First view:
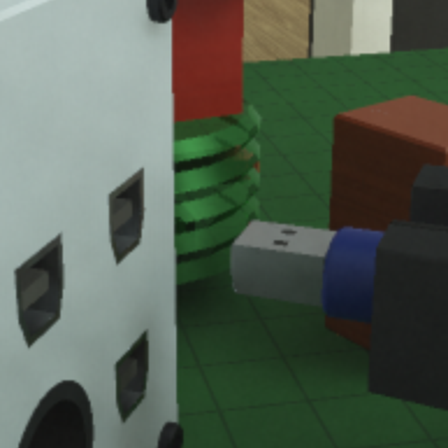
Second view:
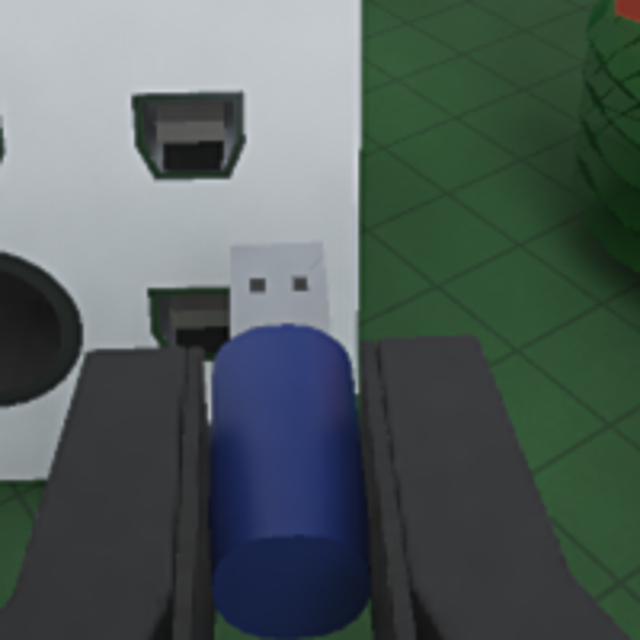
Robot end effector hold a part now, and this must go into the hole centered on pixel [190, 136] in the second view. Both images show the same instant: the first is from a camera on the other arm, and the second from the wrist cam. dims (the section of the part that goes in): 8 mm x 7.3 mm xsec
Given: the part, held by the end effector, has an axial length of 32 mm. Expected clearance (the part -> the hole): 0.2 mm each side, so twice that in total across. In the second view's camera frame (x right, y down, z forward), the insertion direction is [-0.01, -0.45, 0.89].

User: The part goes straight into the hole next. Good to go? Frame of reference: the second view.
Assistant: No. Move the part 8 mm left and 6 mm towards the camera. Then push it straight in.

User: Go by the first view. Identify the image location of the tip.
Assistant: (241, 257)

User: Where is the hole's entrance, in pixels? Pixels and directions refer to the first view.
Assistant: (127, 217)

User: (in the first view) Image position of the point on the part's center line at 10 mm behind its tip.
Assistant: (317, 269)

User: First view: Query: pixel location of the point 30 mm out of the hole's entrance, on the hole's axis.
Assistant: (367, 250)

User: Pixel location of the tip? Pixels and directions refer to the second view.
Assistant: (278, 275)

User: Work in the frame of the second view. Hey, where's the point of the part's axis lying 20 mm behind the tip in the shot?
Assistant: (285, 450)

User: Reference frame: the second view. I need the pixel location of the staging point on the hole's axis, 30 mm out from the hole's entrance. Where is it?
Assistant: (175, 361)

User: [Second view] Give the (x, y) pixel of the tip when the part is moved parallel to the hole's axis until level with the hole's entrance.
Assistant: (274, 193)

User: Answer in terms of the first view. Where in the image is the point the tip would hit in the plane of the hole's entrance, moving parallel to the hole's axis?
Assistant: (153, 244)

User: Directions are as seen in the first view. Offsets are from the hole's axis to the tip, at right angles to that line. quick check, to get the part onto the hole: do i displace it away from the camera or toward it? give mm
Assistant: toward the camera, 10 mm

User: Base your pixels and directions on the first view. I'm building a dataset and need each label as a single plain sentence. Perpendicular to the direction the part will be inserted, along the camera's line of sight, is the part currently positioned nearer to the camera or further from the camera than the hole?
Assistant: It is positioned further from the camera.
